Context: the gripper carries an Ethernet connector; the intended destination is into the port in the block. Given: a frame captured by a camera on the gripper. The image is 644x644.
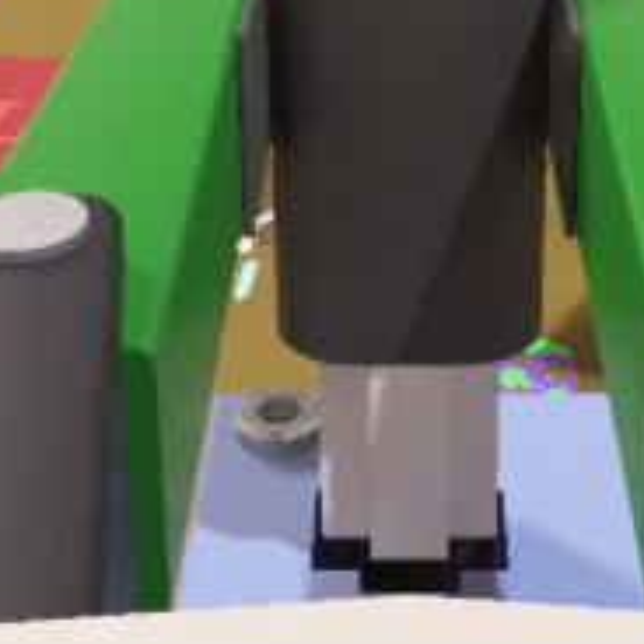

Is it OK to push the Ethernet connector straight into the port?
Yes. It's lined up and straight, so push it straight in.
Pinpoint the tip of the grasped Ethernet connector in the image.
(409, 507)
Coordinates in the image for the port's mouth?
(409, 529)
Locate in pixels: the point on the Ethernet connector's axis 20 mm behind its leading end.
(409, 249)
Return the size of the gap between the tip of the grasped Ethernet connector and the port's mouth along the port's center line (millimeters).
2 mm
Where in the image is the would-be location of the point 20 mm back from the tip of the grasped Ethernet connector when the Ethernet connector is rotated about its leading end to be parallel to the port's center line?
(409, 250)
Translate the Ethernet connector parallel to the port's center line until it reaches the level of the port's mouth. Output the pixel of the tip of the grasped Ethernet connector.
(409, 531)
